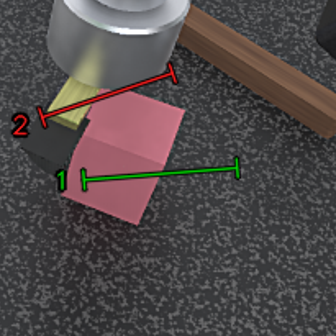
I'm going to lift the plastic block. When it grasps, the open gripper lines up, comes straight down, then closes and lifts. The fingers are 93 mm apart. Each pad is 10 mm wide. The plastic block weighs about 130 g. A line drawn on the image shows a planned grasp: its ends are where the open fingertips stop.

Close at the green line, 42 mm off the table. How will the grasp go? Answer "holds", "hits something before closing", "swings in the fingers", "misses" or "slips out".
slips out
